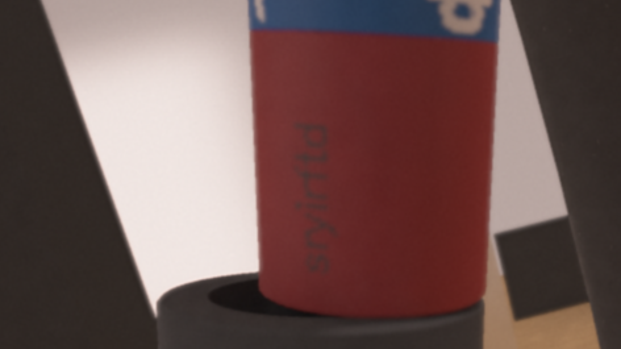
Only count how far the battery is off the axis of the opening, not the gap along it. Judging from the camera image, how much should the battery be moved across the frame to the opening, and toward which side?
4.6 mm toward the left
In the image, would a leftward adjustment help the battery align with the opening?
Yes
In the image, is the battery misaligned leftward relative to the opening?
No
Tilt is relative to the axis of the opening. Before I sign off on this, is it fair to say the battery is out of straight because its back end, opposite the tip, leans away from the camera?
No
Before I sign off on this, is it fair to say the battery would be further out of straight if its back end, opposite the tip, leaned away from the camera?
No
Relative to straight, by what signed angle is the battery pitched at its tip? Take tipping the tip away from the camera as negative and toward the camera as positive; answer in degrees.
-4°
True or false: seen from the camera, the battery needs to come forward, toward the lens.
False
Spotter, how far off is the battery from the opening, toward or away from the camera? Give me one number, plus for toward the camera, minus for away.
+1.7 mm
